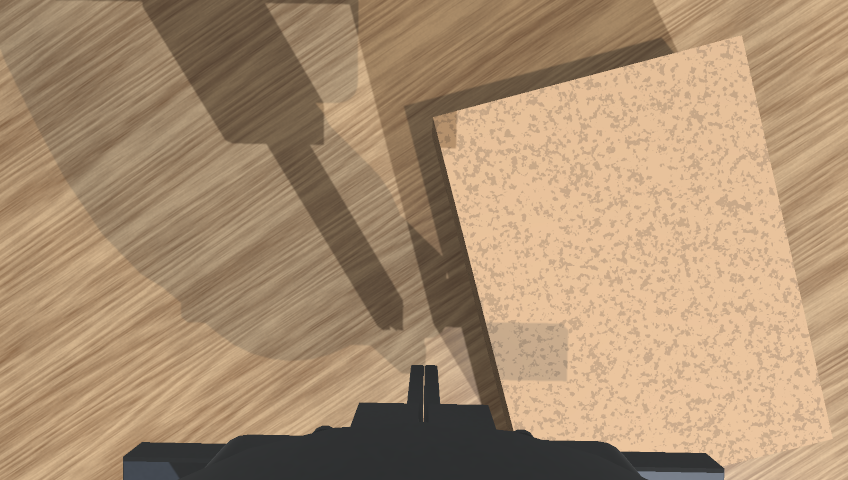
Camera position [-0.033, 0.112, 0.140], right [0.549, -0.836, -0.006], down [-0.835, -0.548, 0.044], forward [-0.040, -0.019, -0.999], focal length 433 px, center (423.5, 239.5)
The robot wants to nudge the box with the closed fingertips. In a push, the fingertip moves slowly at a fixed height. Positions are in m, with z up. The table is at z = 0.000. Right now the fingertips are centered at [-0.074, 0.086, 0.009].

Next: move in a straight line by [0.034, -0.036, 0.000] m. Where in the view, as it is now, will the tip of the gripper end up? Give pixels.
[584, 351]

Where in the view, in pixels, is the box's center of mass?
[615, 274]

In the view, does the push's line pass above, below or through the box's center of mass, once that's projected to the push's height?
Below it

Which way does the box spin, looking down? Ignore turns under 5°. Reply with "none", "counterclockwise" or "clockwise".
counterclockwise

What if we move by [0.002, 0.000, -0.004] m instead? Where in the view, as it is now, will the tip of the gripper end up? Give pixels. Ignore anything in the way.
[427, 369]

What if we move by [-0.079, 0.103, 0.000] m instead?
[5, 407]

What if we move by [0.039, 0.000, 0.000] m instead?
[494, 274]
